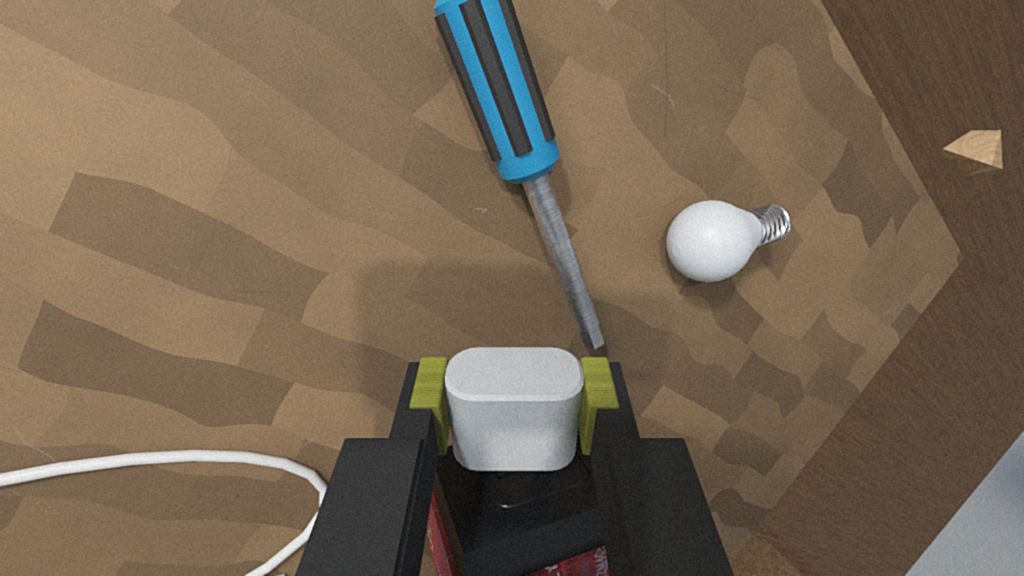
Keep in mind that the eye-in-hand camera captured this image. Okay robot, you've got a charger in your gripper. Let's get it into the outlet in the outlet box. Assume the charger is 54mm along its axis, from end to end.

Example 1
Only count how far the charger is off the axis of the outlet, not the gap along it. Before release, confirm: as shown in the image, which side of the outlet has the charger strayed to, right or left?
Left
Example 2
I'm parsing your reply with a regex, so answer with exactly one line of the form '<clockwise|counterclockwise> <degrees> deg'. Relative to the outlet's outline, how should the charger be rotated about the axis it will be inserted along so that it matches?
counterclockwise 22 deg
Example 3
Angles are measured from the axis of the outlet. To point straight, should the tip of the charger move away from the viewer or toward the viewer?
toward
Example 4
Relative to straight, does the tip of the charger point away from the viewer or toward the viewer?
away
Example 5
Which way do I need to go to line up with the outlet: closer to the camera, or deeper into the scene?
Deeper into the scene.
